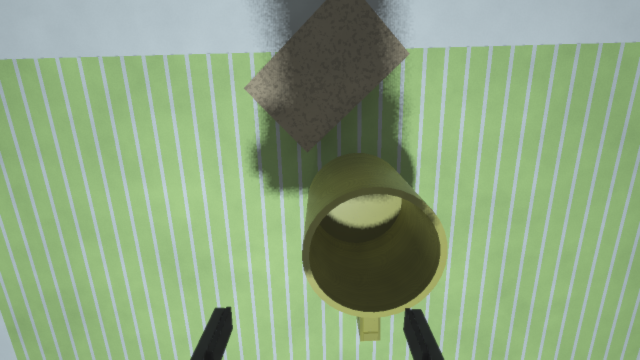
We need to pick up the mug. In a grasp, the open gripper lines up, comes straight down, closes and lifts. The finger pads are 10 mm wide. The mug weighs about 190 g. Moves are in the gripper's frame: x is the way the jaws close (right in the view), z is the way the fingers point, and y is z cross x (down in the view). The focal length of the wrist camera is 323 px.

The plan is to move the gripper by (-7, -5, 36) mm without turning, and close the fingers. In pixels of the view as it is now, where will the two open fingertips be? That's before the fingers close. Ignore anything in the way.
(236, 256) and (371, 257)

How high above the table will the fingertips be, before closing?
87 mm

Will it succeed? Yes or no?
No
